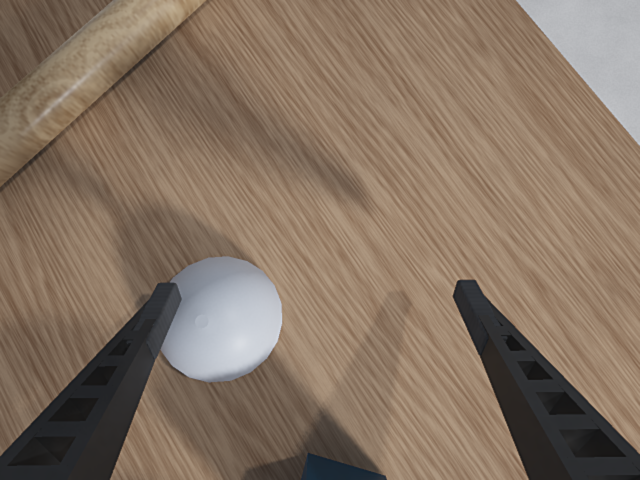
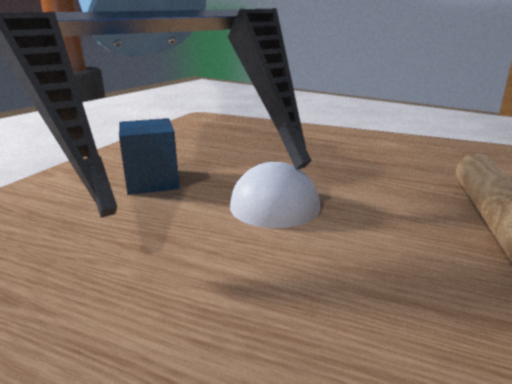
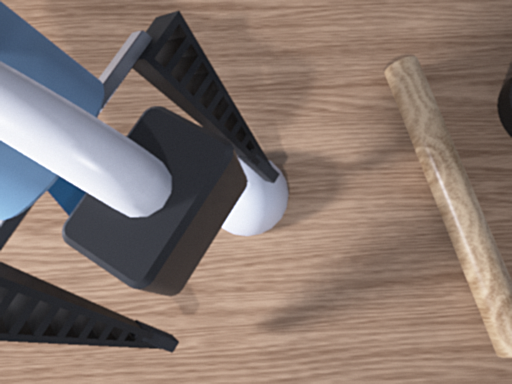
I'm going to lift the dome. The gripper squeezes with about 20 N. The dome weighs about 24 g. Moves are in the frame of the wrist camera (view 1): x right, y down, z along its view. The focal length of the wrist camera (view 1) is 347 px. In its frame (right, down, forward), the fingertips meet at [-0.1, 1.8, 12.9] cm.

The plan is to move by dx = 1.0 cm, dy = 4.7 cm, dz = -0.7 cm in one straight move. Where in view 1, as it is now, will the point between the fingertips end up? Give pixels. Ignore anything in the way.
[345, 425]

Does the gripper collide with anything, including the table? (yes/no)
yes

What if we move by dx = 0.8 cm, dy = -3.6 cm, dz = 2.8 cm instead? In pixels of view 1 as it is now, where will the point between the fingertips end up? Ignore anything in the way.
[334, 201]

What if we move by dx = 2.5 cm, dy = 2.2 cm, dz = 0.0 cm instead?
[384, 347]

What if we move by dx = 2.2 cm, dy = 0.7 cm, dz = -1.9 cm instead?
[386, 319]
